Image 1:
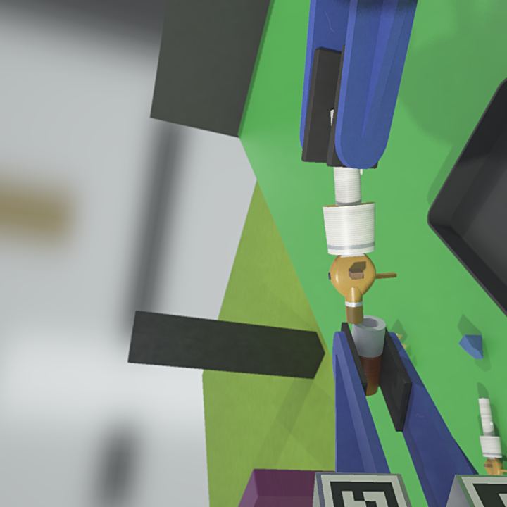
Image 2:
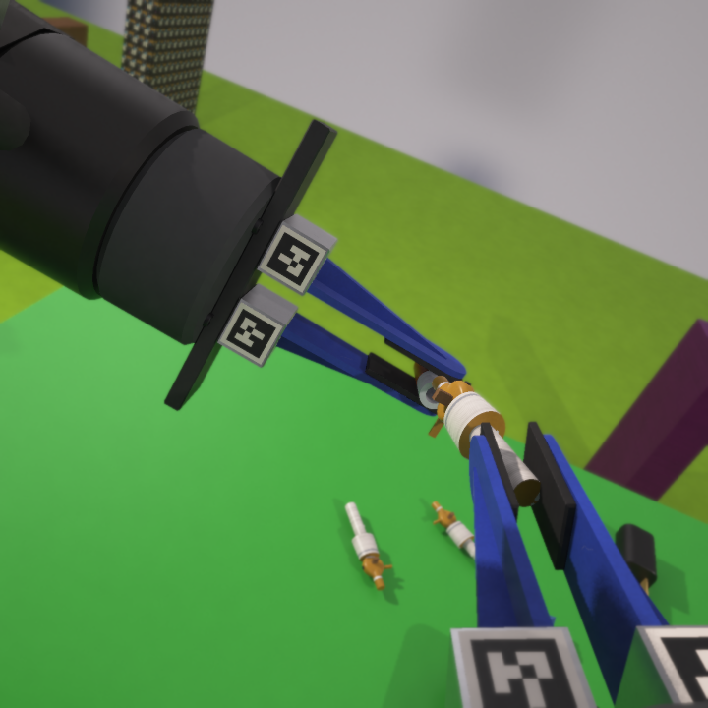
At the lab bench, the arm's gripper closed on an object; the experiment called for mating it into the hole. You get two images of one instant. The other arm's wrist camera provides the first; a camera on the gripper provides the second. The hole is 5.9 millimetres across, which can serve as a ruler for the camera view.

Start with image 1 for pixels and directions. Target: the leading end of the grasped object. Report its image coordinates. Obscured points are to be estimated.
(355, 321)
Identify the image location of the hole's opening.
(369, 322)
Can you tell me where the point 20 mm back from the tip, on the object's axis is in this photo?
(351, 256)
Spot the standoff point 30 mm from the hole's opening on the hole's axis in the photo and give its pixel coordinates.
(379, 228)
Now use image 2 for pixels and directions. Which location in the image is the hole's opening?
(434, 395)
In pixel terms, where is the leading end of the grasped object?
(439, 382)
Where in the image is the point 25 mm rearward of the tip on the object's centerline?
(467, 418)
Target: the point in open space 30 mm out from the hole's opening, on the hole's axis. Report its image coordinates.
(447, 441)
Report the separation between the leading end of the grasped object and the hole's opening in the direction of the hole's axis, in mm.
1.3
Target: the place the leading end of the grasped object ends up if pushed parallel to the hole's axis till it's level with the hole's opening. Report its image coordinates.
(438, 381)
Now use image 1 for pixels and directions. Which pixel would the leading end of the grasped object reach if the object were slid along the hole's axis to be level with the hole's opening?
(354, 325)
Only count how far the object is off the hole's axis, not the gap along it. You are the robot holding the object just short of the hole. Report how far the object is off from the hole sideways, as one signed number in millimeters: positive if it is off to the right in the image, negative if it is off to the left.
-4.2 mm
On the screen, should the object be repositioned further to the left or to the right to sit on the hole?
It should be repositioned further to the right.
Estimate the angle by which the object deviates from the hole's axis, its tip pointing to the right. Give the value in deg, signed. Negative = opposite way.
7.9
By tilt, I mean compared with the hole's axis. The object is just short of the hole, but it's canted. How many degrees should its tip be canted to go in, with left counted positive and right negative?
+7.9°
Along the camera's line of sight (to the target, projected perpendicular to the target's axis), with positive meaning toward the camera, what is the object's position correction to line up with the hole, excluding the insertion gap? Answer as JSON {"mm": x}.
{"mm": -2.8}
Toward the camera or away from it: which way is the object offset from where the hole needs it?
Toward
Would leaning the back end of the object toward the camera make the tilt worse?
No
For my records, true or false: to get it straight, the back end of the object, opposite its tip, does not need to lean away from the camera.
True
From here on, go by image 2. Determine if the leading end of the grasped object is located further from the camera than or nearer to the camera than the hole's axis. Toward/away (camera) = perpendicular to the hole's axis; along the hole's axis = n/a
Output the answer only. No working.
Nearer
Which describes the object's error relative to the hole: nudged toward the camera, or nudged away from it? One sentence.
It's nudged toward the camera.
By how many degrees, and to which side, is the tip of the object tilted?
10.5° to the left
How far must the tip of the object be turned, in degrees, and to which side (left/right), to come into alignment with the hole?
10.5 degrees, right
